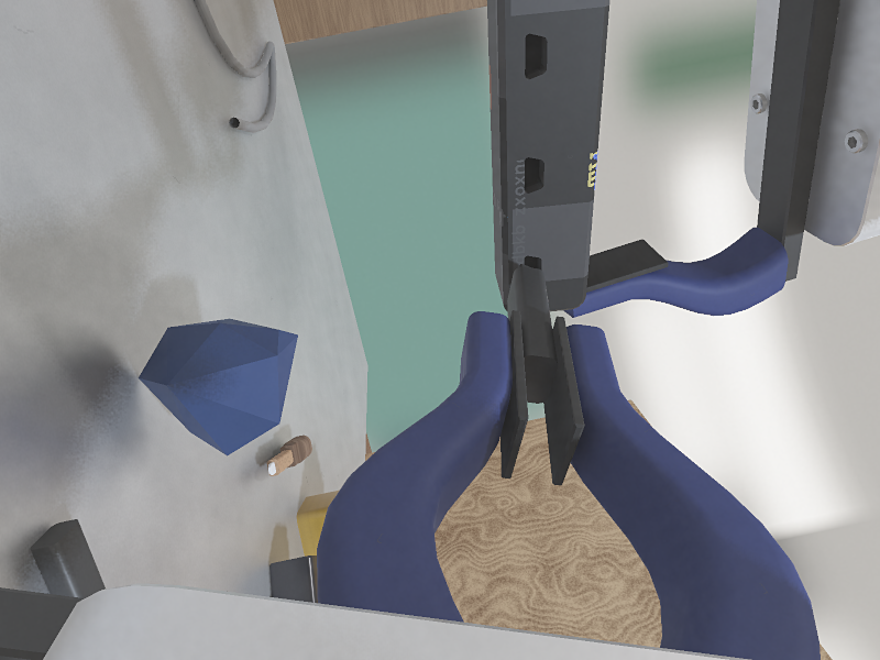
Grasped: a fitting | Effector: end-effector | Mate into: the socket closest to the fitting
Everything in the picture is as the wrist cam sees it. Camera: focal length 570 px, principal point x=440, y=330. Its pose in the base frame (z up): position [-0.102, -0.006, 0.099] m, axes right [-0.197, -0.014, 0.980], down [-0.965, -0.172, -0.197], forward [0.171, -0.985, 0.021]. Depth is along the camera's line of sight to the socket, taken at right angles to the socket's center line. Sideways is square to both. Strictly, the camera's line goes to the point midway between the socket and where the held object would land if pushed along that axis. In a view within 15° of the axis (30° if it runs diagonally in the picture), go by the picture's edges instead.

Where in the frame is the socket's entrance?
x=532, y=270

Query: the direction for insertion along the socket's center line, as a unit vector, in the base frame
[0.71, -0.70, 0.08]

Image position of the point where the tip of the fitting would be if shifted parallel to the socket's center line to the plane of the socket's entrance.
x=522, y=271

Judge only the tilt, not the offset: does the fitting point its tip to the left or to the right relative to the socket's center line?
Right

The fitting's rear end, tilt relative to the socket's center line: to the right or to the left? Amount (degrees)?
7 degrees left

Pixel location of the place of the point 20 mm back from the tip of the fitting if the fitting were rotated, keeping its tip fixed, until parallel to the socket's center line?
x=541, y=328

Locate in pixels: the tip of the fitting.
x=524, y=277

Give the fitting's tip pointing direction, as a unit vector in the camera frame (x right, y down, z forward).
[0.07, -0.59, 0.81]

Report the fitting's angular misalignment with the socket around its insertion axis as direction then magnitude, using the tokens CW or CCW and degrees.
CW 11

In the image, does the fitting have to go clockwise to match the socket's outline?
No.

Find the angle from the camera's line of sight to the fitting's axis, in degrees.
31

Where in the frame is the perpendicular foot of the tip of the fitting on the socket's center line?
x=535, y=275

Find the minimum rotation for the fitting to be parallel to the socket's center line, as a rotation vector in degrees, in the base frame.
[5, 5, 1]

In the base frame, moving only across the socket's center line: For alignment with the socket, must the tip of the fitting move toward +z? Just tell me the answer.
Yes
